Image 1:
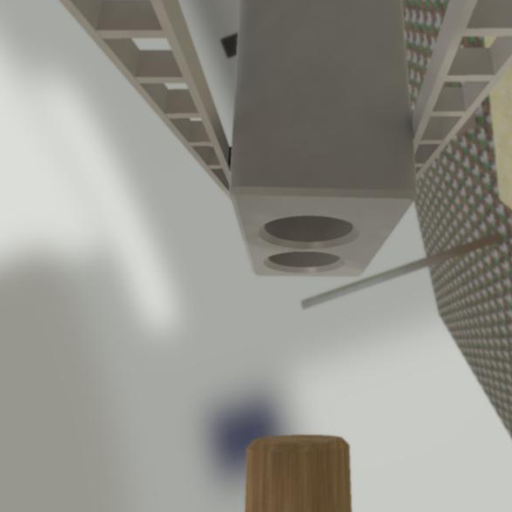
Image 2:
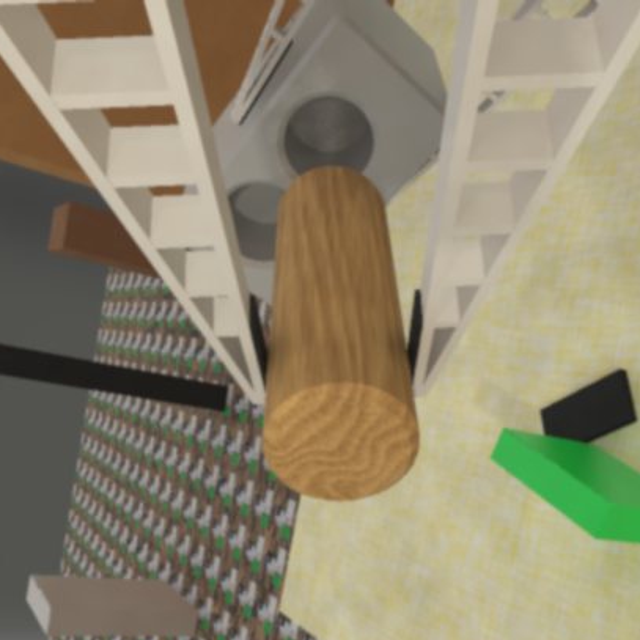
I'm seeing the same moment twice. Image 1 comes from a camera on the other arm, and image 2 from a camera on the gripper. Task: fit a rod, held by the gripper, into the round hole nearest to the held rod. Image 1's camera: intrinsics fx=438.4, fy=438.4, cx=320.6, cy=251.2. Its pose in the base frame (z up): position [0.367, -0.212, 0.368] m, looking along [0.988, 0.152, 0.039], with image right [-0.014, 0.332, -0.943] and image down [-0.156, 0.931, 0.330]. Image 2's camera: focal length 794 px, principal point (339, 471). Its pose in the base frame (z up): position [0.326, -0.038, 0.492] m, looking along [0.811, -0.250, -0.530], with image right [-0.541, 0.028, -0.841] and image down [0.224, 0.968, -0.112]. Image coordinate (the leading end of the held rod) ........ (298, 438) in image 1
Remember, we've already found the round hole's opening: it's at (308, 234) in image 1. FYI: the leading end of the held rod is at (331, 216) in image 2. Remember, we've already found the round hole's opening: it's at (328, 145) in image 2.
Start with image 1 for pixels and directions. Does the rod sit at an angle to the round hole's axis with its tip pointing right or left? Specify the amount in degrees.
0°
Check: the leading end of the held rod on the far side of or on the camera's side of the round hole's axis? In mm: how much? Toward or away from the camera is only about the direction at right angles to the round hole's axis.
Camera's side, 5.2 mm
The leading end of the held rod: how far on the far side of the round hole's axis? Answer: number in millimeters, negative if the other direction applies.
-5.2
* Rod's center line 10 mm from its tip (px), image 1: (298, 480)
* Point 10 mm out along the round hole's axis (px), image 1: (309, 264)
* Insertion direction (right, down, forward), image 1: [-0.01, -0.96, 0.29]
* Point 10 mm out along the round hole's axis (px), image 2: (328, 159)
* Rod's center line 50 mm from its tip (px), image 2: (336, 325)
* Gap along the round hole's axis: 59.6 mm
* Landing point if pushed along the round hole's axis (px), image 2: (331, 126)
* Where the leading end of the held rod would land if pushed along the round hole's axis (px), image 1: (299, 228)
